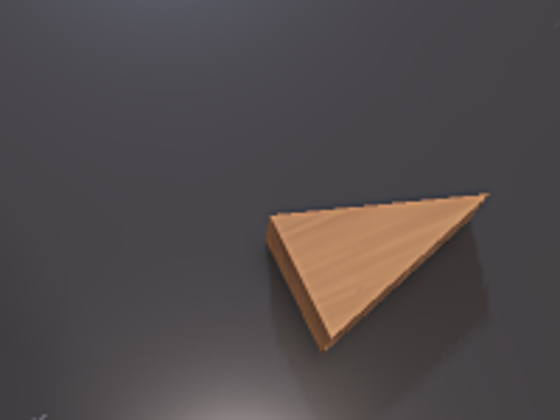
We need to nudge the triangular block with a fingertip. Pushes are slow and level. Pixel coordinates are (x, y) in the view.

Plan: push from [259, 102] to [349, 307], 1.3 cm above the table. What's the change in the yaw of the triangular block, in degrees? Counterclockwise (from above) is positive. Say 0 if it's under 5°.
56
